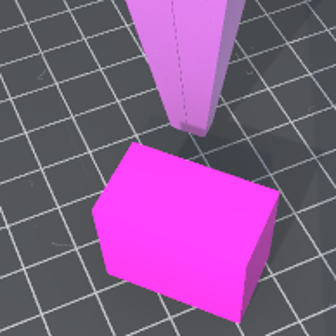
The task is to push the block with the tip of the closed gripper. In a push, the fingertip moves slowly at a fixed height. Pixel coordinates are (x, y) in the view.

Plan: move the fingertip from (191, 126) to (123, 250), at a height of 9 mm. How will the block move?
It slides, and turns counterclockwise by about 50° (seen from above).
